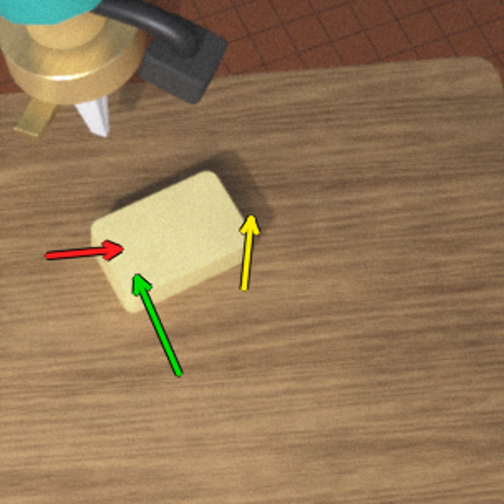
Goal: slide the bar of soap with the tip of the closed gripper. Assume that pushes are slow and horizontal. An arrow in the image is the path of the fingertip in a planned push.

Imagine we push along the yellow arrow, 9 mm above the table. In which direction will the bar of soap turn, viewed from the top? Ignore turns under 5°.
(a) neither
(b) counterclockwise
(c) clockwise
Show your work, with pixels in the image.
The push goes from [244, 288] to [251, 218].
In the image, it goes mostly up.
The center of mass is at [170, 241].
The push's line passes right of the center of mass.
Pushing up, right of the center of mass, turns it counterclockwise.
Answer: b
